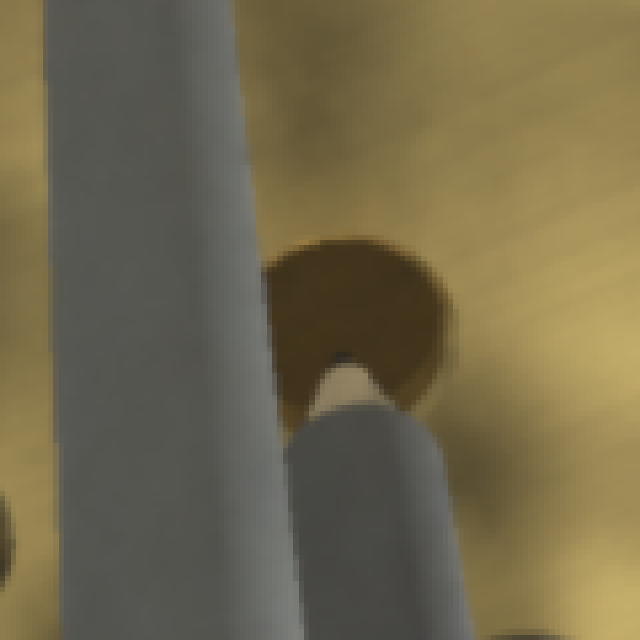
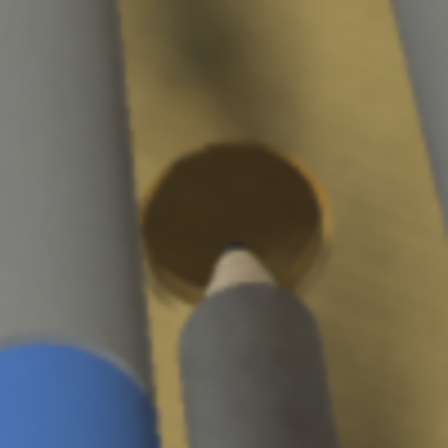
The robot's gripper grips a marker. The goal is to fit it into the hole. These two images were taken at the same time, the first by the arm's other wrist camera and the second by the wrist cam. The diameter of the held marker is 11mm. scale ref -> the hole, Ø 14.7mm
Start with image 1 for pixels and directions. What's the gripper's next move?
It's lined up and straight, so slide it straight in.
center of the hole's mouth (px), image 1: (339, 346)
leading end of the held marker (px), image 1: (341, 358)
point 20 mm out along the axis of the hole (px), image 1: (361, 500)
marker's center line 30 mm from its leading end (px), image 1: (375, 599)
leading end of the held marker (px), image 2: (234, 245)
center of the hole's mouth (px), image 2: (233, 236)
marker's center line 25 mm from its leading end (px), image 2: (257, 410)
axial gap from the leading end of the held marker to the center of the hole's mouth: 1.6 mm
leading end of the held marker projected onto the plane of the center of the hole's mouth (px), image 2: (233, 235)
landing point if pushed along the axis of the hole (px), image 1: (340, 347)
